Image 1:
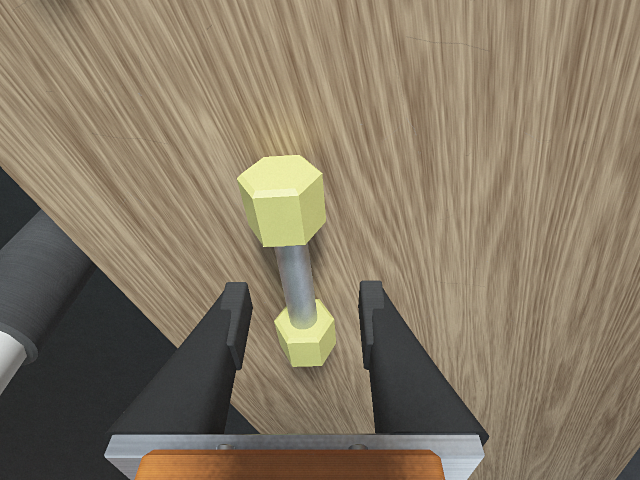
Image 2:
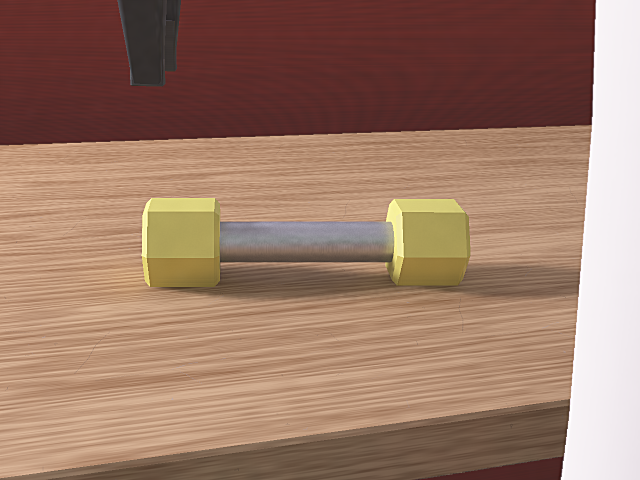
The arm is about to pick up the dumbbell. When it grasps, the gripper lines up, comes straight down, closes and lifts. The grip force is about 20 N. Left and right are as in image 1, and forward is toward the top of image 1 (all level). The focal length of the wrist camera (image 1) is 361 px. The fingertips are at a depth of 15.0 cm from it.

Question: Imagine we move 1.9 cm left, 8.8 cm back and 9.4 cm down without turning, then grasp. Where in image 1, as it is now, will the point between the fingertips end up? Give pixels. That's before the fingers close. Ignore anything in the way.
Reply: (287, 276)

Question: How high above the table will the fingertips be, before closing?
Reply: 2.0 cm

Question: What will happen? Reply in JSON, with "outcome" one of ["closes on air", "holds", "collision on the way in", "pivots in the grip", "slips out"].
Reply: {"outcome": "holds"}
